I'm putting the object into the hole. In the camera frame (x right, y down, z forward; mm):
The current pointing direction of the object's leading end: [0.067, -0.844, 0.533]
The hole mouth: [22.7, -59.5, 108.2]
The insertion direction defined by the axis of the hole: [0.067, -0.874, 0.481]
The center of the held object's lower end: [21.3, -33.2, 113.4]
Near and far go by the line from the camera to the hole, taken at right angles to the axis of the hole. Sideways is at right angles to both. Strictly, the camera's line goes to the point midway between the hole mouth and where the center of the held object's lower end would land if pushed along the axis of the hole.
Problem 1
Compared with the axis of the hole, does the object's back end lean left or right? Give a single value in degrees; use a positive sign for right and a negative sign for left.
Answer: 1
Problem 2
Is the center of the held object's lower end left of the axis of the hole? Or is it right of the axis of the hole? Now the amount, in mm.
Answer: Left, 3.6 mm
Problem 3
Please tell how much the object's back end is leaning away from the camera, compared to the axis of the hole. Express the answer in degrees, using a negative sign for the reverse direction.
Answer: -3
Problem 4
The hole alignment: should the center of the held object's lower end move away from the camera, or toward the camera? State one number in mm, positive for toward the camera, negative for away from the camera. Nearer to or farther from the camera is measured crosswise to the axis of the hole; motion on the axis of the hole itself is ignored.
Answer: 16.9
